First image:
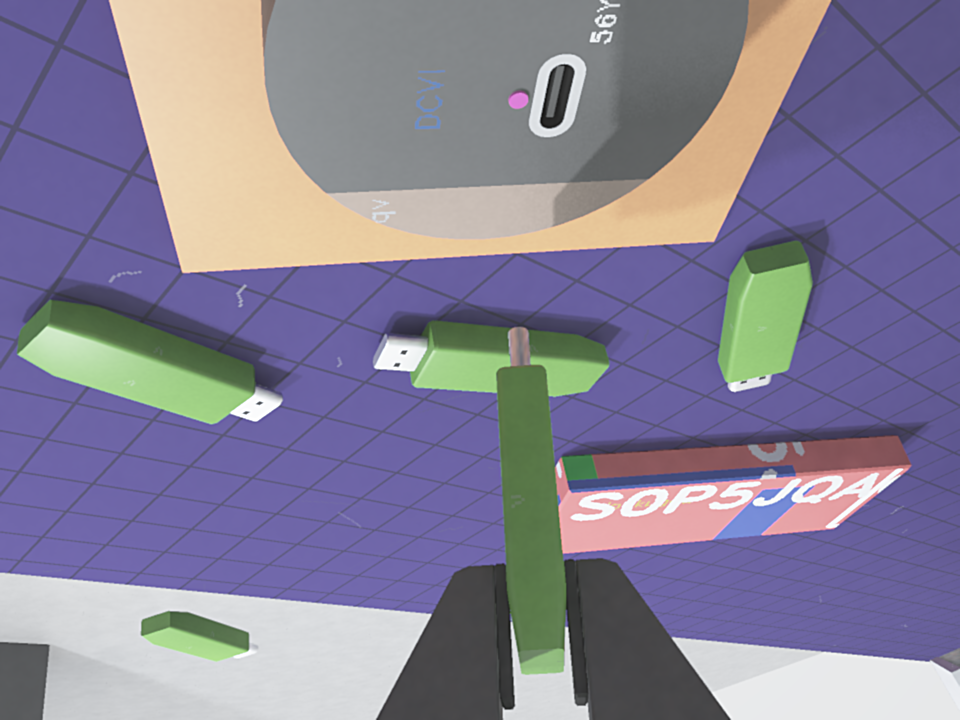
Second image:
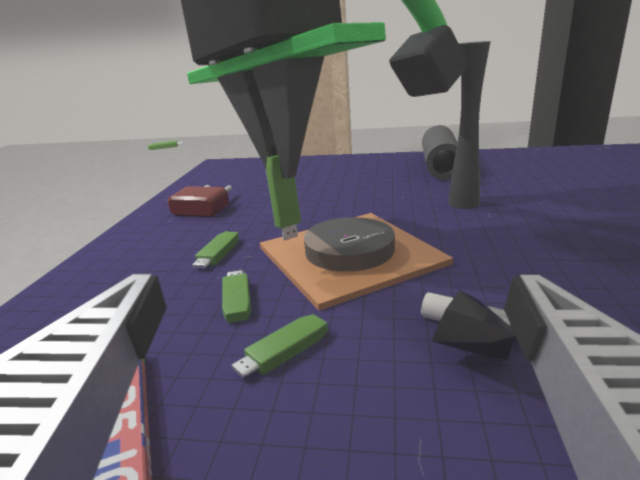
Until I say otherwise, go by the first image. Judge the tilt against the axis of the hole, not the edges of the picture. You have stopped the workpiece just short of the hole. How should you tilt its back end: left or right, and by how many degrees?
Right, 7°

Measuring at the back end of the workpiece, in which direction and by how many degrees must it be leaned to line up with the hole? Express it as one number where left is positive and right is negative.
-7°

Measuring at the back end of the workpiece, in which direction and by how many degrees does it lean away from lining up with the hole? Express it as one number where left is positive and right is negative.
+7°

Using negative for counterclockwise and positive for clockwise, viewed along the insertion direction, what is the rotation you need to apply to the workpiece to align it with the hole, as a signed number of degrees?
+10°

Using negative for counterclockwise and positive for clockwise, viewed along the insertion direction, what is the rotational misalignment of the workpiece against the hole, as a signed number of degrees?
-10°

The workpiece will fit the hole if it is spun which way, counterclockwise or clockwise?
clockwise

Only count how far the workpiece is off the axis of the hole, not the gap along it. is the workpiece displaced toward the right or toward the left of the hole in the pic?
toward the left

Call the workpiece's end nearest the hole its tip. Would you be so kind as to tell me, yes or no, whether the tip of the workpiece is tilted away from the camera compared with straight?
Yes

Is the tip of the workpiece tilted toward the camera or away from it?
away

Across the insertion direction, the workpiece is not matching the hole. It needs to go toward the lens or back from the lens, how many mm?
Toward the lens, 30 mm.

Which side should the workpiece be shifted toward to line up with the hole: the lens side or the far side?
the lens side
